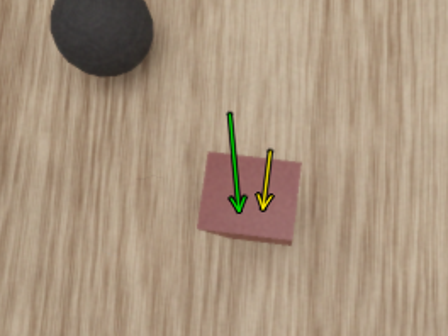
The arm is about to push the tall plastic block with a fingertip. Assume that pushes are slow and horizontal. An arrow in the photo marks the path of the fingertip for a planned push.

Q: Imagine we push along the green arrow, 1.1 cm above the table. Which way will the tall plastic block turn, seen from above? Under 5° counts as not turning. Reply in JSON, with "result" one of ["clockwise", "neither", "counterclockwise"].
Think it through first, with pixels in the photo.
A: The push goes from [229, 114] to [239, 211].
In the photo, it goes mostly down.
The center of mass is at [257, 208]. Projected to the push's height, it's at [262, 215].
The push's line passes left of the center of mass.
Pushing down, left of the center of mass, turns it counterclockwise.
Answer: {"result": "counterclockwise"}
